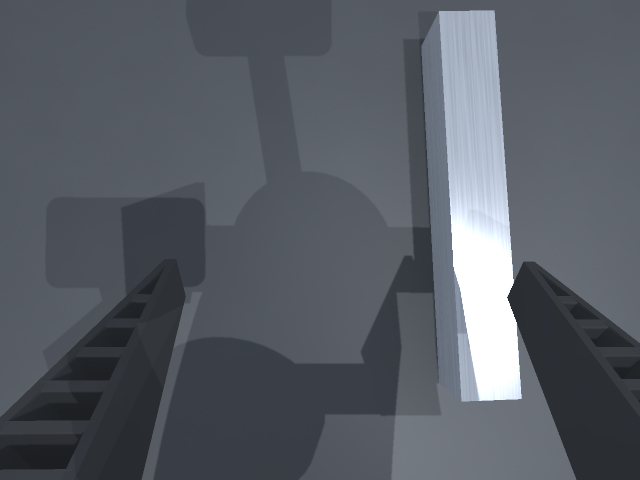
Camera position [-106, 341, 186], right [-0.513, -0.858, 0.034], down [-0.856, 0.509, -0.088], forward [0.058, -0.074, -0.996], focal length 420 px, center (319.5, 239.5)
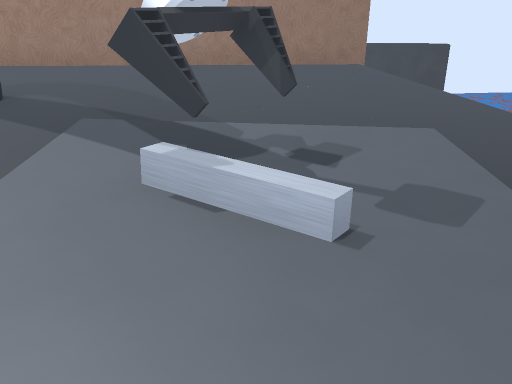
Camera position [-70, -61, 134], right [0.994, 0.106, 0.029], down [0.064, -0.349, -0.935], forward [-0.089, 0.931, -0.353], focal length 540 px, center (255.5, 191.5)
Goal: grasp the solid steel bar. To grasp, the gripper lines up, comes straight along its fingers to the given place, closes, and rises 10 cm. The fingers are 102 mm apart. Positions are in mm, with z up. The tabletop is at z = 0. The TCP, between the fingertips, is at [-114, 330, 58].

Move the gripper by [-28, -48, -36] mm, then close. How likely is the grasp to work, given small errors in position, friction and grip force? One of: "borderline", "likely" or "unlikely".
borderline
